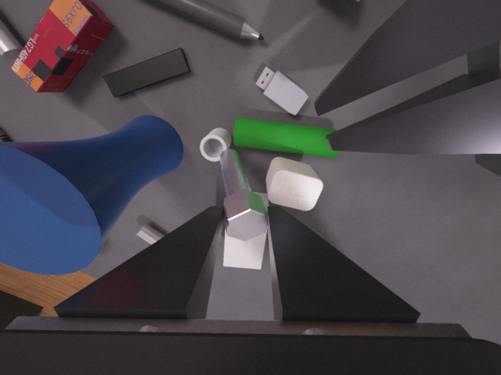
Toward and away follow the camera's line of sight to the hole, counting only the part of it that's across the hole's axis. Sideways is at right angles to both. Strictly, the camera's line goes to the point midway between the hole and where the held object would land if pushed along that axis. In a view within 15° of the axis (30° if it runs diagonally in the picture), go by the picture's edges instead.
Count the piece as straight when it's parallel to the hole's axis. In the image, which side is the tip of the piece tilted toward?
Left
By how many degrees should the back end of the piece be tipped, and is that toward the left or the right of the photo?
18°, toward the left.
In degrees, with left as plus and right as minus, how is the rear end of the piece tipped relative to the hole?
-18°
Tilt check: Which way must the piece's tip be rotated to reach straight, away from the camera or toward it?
The tip must be rotated 4° away from the camera.
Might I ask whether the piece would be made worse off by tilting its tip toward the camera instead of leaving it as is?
Yes
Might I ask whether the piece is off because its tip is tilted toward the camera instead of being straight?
Yes
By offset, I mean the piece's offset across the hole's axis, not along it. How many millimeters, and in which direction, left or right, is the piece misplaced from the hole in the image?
14 mm, right
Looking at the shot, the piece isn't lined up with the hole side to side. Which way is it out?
Right
